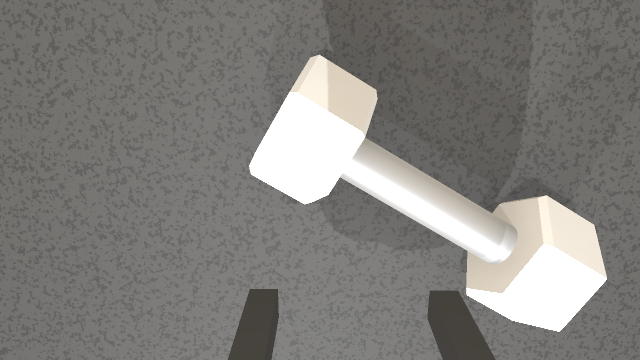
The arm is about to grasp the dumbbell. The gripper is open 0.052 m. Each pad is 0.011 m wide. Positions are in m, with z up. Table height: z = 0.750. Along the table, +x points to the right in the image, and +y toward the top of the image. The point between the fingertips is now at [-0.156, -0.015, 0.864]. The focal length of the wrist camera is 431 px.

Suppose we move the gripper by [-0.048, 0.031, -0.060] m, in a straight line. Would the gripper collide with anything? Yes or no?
Yes

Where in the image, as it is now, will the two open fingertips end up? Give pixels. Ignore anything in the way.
[185, 170] and [298, 171]

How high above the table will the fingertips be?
0.055 m
